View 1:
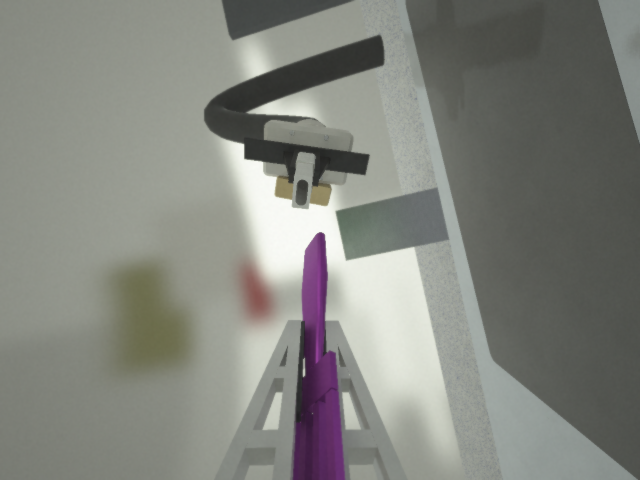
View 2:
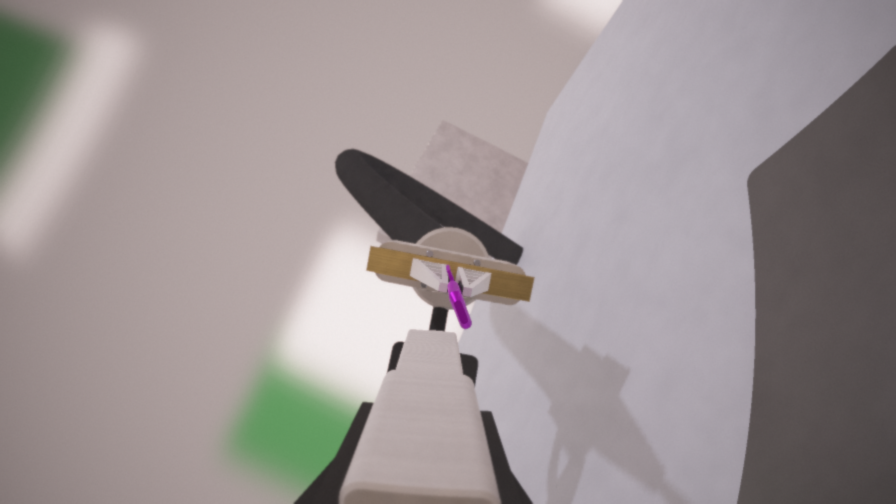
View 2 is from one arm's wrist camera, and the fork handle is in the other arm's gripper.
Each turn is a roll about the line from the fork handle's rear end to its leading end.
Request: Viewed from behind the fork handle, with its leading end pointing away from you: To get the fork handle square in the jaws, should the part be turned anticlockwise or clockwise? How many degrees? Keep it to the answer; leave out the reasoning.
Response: 32° anticlockwise
